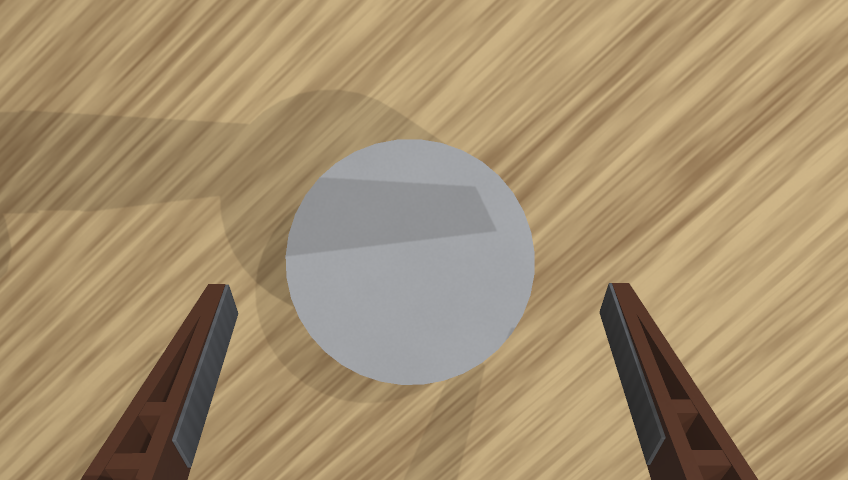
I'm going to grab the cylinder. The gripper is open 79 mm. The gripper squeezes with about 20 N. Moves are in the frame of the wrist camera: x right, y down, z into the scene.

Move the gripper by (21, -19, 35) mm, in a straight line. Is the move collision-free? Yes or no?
No
